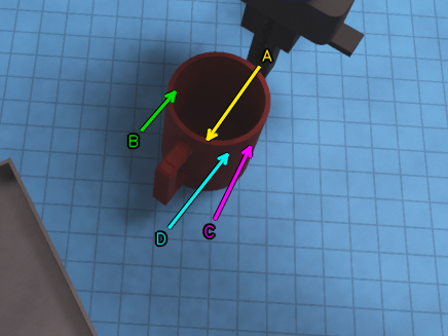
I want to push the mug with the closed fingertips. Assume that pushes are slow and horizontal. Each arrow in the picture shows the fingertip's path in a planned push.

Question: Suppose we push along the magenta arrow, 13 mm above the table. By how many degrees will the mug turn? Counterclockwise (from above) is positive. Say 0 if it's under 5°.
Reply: 49

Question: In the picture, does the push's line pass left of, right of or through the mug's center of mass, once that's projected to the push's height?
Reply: Right of it

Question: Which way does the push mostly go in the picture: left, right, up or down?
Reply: up

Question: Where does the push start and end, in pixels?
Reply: From (215, 218) to (250, 147)
